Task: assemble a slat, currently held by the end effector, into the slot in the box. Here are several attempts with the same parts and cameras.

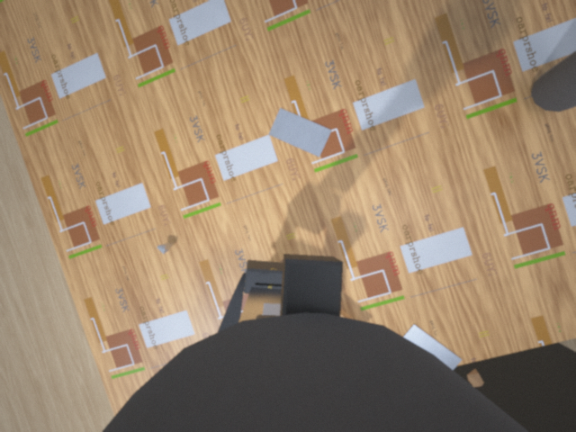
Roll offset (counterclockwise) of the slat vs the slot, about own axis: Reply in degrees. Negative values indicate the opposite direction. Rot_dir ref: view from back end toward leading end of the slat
1
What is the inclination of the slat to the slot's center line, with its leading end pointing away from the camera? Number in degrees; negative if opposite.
6
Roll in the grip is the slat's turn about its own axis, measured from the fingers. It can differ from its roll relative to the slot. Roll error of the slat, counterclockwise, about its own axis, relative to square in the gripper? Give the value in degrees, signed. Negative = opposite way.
-2
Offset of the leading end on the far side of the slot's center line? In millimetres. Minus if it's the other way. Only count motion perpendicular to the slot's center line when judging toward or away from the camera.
-1.8
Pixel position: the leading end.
(272, 289)
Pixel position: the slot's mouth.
(275, 285)

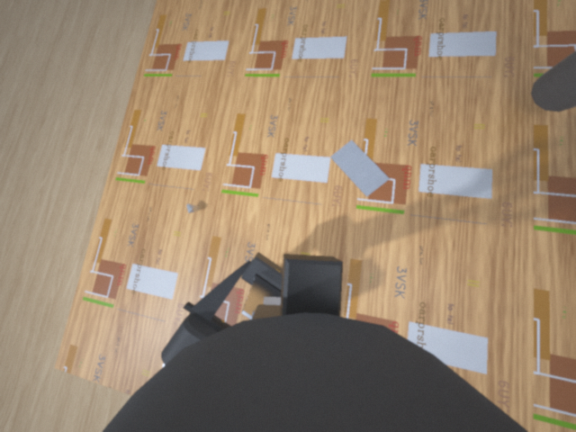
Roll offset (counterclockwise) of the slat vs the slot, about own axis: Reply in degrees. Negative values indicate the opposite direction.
0
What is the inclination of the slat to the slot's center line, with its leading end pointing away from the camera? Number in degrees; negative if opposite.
0
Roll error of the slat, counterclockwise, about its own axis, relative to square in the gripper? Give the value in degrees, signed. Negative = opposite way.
-31
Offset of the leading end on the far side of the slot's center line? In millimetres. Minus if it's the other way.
0.0
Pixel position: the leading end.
(273, 287)
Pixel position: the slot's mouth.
(273, 286)

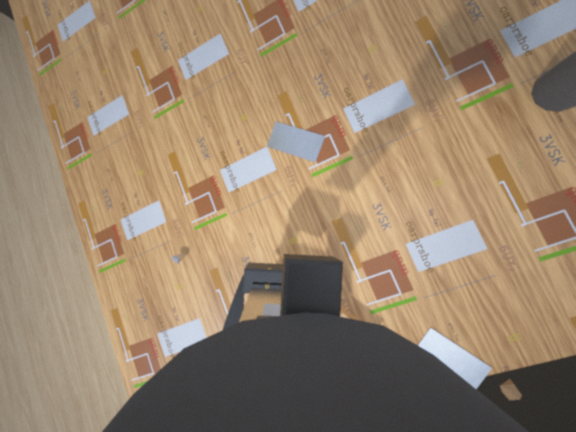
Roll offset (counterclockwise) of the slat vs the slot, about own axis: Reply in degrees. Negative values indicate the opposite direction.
0
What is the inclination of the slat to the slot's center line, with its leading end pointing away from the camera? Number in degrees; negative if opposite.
0
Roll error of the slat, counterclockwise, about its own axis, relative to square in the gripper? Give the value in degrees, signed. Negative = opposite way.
0
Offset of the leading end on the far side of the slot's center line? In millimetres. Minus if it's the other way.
0.0
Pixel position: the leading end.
(272, 289)
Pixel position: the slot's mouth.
(272, 283)

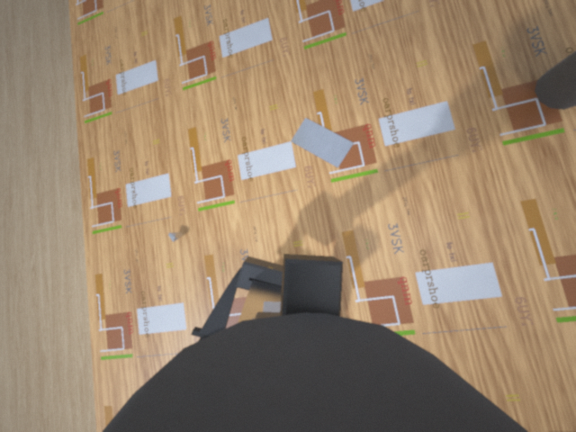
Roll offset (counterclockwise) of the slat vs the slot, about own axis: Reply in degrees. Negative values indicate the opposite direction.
1
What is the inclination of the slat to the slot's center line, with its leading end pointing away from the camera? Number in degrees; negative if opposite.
-3
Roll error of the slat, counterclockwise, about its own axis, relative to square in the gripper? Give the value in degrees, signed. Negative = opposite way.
-11
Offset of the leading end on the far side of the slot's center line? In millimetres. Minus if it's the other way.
0.8
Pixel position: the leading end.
(273, 285)
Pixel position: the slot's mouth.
(270, 284)

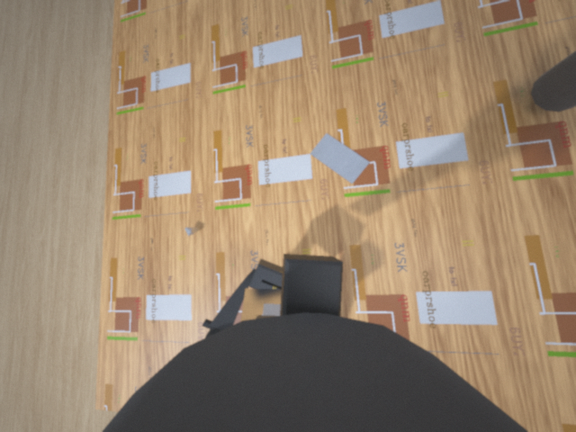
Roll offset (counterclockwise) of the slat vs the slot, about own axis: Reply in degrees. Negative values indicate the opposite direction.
19
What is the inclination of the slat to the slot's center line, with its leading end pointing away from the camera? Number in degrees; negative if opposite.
0
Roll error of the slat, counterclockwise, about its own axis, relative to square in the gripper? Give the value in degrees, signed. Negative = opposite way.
0
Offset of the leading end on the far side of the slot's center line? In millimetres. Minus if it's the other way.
-3.6
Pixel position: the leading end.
(267, 289)
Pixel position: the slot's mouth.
(280, 288)

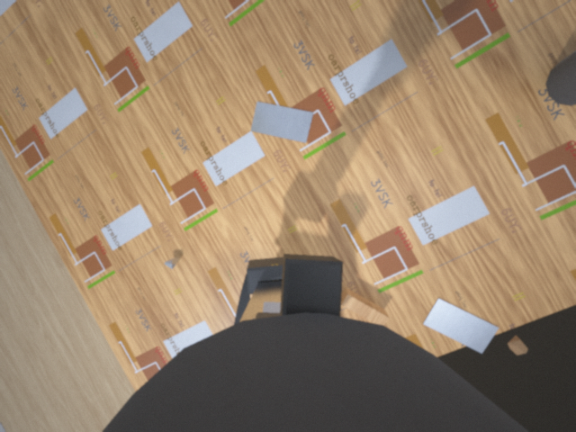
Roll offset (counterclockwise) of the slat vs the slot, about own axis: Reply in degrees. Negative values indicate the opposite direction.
1
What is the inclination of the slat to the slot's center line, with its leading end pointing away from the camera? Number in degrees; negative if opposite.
0
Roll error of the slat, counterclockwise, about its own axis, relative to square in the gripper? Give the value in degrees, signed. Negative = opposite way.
7
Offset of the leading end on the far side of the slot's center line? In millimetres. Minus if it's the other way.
0.2
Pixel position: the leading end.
(279, 282)
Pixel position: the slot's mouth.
(279, 280)

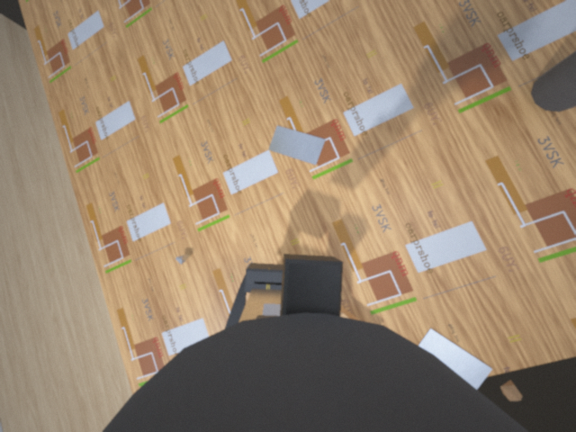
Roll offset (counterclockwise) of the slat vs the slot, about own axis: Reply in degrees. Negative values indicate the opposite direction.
0
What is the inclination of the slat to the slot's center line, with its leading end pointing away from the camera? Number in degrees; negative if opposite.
0
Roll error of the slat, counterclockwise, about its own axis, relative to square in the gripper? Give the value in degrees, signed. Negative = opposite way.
0
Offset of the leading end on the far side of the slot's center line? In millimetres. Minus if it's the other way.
-0.3
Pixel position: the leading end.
(273, 290)
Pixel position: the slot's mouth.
(273, 283)

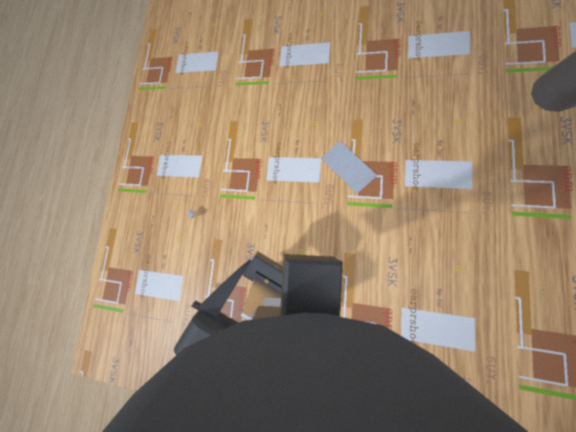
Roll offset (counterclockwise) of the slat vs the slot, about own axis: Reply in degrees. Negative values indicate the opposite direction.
0
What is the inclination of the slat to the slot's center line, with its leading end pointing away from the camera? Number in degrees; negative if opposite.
0
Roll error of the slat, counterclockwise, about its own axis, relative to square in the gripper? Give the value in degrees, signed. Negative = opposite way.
-28
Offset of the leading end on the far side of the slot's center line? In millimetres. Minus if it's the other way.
0.0
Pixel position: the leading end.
(272, 288)
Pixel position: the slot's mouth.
(272, 281)
